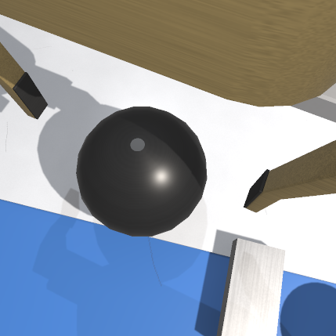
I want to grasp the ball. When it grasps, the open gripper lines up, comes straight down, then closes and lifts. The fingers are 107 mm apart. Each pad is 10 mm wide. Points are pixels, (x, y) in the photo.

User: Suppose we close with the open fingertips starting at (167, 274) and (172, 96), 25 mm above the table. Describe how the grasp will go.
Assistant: It's held firmly, and lifts cleanly.
